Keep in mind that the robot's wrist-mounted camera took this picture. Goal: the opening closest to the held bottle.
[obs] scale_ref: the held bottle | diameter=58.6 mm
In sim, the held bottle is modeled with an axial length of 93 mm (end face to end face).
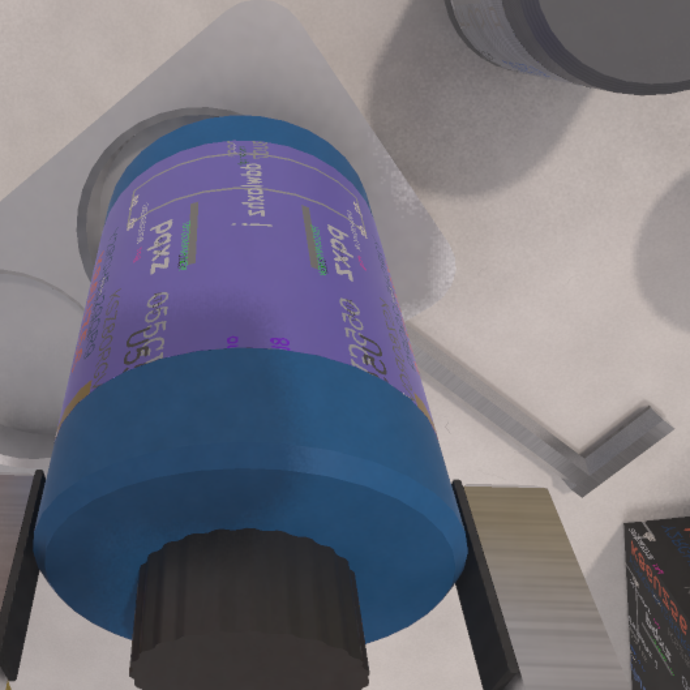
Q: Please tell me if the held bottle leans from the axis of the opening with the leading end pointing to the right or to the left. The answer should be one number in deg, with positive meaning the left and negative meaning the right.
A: 10
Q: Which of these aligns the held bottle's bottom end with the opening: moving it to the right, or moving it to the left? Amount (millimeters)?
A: 7.4 mm left
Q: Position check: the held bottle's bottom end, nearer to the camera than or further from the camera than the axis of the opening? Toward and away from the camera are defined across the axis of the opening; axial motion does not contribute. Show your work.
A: Leading end at (236, 230), opening at (201, 239)
Gap along the axis ≈ 16.3 mm
Pushed straight in, it lands at (241, 212)
Its miss has a component of 38.8 px nearer to the camera
Scale that way ≈ 3.81 px/mm
Offset = 38.8 / 3.81 = 10.2 mm
So: Nearer
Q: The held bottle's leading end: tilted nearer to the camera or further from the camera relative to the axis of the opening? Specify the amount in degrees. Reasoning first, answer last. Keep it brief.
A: Leading end at (236, 230)
50 mm back along its center line: (240, 404)
If it were straight, that would be at (214, 321)
The difference has a component of 78.9 px further from the camera
At about 5.39 px/mm, that's 78.9 / 5.39 = 14.6 mm
Its back end leans asin(14.6 / 50) = 17° that way, so its leading end points nearer to the camera
So: 17° nearer
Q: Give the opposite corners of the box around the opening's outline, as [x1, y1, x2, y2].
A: [84, 116, 323, 347]
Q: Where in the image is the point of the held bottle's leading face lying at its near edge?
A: (281, 125)
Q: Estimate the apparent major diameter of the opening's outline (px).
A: 241
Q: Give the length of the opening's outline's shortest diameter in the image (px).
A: 228
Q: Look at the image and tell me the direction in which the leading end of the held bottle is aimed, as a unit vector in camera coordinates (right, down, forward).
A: [0.04, -0.67, 0.74]
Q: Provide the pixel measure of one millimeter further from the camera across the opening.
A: 3.7
